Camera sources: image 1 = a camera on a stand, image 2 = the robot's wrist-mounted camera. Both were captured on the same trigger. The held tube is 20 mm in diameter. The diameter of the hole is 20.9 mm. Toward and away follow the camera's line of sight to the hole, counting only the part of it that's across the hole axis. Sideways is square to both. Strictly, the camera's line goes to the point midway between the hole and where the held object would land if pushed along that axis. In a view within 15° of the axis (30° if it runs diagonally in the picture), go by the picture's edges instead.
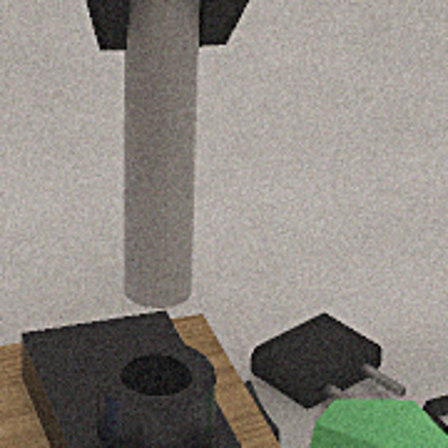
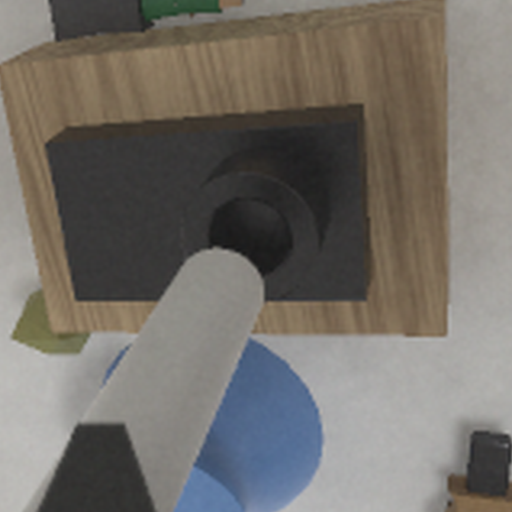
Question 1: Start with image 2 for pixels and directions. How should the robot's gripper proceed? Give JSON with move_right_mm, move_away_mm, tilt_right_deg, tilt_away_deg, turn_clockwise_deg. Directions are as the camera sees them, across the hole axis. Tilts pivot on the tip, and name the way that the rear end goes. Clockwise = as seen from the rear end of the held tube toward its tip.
{"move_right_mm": 0.0, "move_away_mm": 0.0, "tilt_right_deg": 0, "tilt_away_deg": 0, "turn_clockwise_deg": 0}
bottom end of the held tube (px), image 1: [157, 288]
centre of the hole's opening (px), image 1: [156, 373]
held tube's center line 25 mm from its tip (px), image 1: [158, 214]
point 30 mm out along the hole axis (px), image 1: [157, 287]
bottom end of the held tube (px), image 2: [220, 289]
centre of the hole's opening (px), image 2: [247, 240]
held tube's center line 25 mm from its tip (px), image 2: [191, 342]
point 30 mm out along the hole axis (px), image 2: [219, 290]
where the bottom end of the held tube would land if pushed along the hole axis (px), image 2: [247, 240]
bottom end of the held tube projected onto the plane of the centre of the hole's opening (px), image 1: [156, 372]
